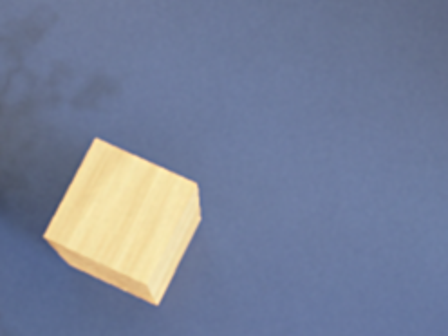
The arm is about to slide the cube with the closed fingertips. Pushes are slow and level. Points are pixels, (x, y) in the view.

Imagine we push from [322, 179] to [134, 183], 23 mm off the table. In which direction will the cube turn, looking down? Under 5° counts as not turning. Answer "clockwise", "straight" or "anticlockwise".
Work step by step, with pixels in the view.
In the view, it goes mostly left.
The center of mass is at [128, 227]. Projected to the push's height, it's at [123, 216].
The push's line passes above the center of mass.
Pushing left, above the center of mass, turns it counterclockwise.
Answer: anticlockwise
